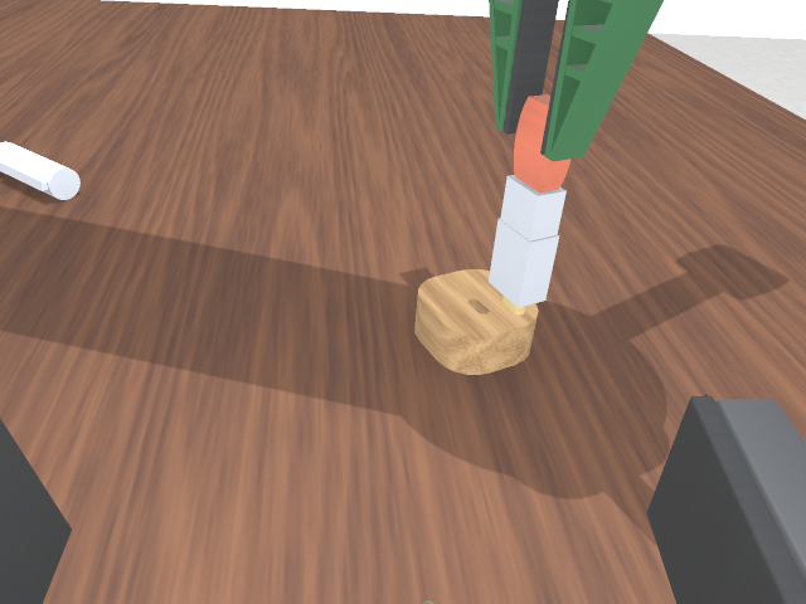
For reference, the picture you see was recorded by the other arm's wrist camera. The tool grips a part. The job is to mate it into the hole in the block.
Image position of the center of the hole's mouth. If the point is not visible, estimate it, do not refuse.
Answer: (478, 306)
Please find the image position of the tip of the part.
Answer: (513, 307)
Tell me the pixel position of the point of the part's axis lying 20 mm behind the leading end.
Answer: (524, 245)
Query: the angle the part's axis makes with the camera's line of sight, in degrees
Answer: 57
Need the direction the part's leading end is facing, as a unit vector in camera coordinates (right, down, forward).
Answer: [-0.06, 0.83, 0.56]
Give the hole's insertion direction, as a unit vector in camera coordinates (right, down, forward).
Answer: [-0.06, 0.83, 0.56]
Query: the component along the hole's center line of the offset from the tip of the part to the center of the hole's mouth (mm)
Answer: 9.8
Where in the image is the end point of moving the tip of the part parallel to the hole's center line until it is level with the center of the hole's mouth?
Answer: (508, 334)
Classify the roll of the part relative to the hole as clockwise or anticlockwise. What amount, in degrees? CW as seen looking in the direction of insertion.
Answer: 1 deg clockwise
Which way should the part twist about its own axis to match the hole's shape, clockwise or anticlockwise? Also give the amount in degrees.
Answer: 1 deg anticlockwise
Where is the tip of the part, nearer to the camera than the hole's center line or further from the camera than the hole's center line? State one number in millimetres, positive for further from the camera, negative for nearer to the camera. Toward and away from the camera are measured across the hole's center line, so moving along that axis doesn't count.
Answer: -12.2
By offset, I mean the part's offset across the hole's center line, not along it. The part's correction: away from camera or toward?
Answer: Away from the camera.
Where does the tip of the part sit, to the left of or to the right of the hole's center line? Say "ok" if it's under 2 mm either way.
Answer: right
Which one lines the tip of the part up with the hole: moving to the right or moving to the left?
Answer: left
